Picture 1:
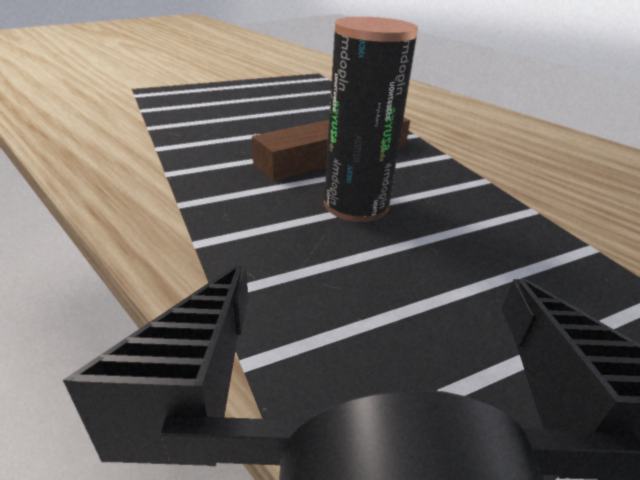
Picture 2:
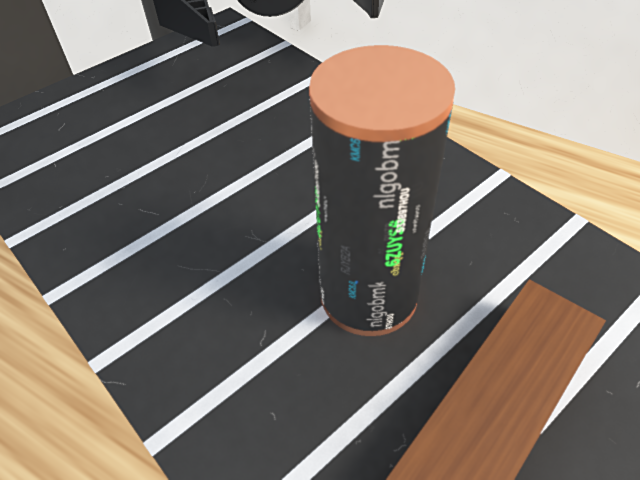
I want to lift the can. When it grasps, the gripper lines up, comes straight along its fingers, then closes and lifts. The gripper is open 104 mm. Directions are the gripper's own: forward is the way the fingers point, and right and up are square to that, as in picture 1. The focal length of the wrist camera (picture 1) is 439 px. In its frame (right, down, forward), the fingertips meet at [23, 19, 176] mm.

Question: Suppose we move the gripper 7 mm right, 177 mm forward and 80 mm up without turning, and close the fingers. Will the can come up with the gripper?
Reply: No
